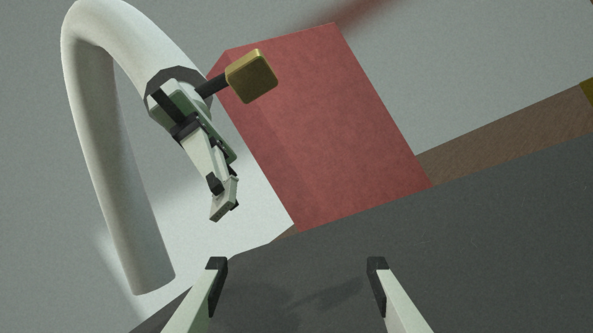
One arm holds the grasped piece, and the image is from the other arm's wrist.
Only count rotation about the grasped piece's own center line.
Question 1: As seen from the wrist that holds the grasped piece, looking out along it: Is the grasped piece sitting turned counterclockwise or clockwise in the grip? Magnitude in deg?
clockwise, 20°
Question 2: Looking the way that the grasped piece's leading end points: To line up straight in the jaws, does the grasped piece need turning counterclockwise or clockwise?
counterclockwise
